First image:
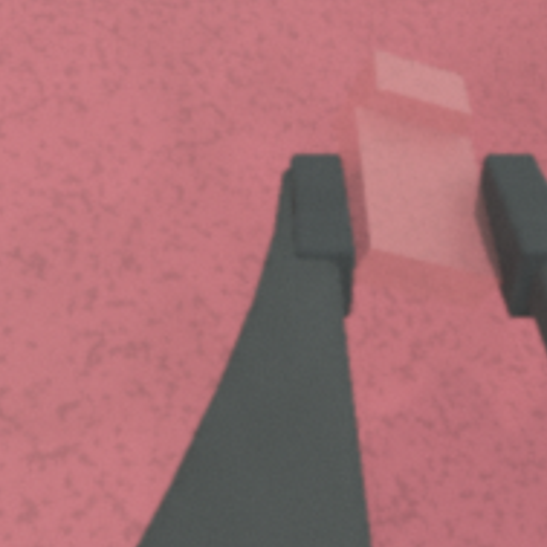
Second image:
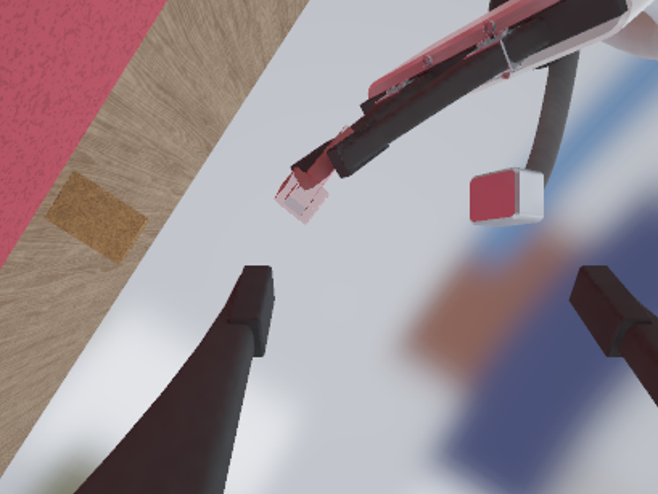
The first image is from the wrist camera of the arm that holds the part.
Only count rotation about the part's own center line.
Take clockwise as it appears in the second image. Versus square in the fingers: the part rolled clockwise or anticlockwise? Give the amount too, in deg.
anticlockwise, 20 degrees

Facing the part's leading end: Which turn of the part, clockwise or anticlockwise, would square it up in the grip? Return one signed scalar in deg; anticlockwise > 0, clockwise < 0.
-20

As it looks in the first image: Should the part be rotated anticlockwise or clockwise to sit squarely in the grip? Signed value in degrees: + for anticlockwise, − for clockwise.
20

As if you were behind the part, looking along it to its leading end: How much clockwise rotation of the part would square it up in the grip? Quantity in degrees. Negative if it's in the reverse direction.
-20
